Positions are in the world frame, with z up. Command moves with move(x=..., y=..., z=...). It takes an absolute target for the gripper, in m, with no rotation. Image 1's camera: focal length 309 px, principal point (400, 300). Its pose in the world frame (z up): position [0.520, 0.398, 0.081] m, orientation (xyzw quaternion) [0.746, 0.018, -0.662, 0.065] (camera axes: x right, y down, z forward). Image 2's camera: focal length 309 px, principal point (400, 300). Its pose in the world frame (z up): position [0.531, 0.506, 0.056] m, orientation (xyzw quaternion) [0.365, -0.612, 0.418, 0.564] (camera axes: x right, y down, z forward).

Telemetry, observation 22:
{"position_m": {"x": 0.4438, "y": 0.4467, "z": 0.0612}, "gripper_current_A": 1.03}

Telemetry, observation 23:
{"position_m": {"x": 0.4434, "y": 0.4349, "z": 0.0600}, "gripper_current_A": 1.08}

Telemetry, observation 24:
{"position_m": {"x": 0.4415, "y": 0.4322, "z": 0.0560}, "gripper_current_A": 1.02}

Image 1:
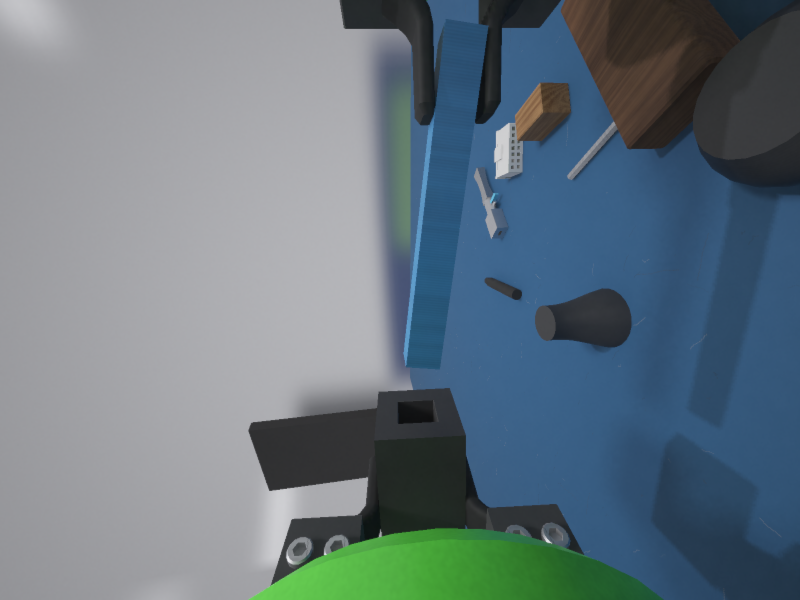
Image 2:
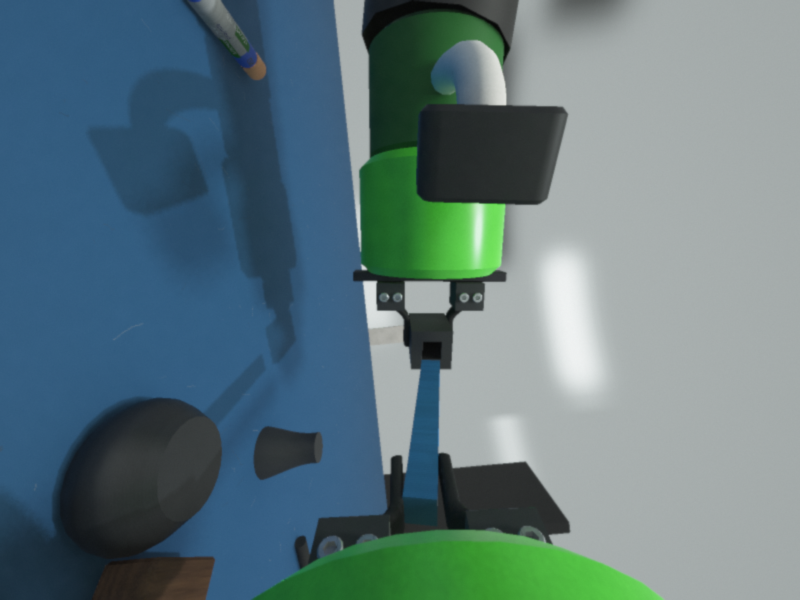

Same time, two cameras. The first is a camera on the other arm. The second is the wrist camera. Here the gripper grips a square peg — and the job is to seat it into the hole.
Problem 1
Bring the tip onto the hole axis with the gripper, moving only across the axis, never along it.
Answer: move(x=0.4449, y=0.4318, z=0.0583)
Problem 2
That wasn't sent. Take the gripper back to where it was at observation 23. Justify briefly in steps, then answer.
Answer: Now at {"x": 0.4415, "y": 0.4322, "z": 0.0560}
Move by {"x": 0.0019, "y": 0.0027, "z": 0.0040}
x: 0.4415 + 0.0019 = 0.4434
y: 0.4322 + 0.0027 = 0.4349
z: 0.0560 + 0.0040 = 0.0600
So: move(x=0.4434, y=0.4349, z=0.0600)
